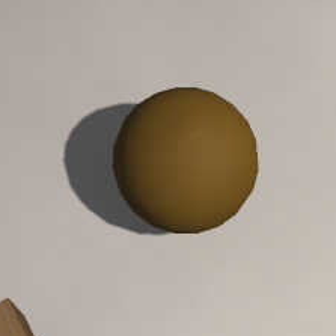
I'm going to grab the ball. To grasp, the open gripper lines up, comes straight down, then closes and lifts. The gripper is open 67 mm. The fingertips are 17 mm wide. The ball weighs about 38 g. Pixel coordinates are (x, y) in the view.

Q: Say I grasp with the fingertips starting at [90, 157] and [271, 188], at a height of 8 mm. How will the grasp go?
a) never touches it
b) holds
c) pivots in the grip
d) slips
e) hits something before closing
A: b
